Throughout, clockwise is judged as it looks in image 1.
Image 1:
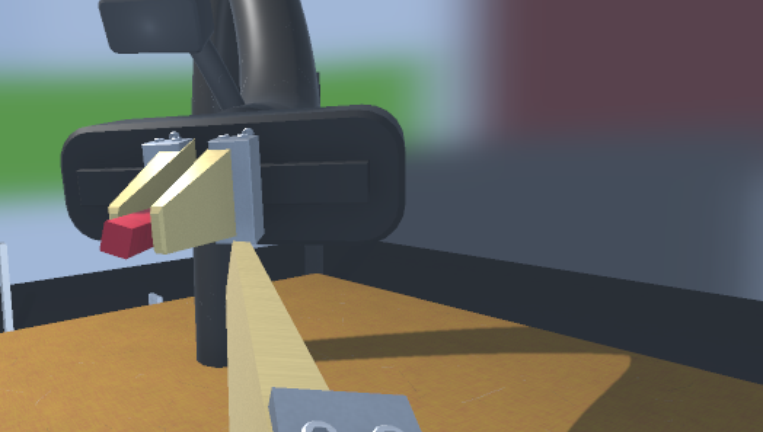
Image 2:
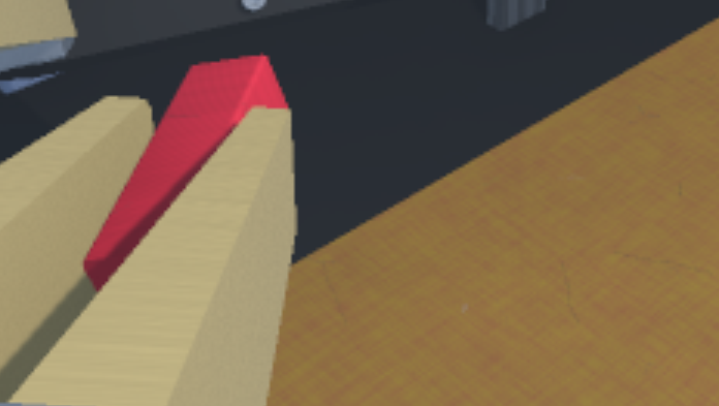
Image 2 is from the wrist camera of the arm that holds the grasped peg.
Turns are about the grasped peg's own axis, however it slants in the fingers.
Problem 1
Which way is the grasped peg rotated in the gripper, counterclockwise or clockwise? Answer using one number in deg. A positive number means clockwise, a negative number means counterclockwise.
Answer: 15
